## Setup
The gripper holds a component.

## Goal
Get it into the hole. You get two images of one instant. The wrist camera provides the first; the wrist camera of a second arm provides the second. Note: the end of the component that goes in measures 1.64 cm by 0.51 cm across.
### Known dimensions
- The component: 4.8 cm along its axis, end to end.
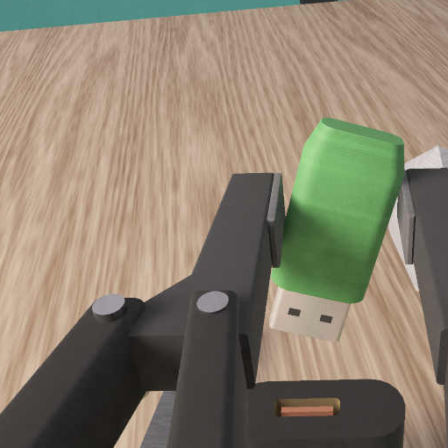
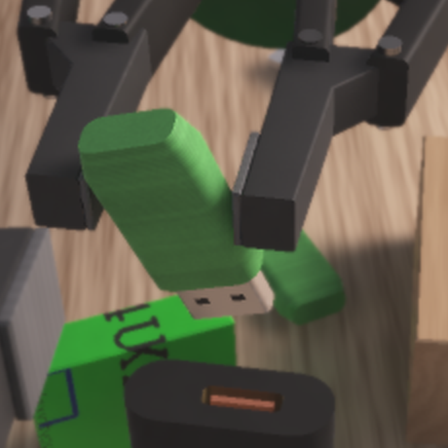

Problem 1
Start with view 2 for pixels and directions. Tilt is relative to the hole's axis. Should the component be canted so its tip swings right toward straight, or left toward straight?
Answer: Left
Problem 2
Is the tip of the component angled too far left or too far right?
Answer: Too far right
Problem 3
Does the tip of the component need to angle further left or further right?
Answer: Further left
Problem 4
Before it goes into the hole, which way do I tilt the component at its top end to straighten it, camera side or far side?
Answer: Far side
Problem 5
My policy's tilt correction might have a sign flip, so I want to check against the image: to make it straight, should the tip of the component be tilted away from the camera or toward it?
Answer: The tip should be tilted toward the camera.
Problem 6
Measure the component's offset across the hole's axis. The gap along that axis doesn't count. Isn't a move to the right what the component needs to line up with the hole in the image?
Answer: Yes
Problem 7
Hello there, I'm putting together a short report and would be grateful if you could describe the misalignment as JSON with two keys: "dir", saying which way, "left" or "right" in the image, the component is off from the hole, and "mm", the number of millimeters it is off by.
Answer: {"dir": "left", "mm": 0.9}
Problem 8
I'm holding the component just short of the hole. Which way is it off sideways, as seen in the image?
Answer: Left.
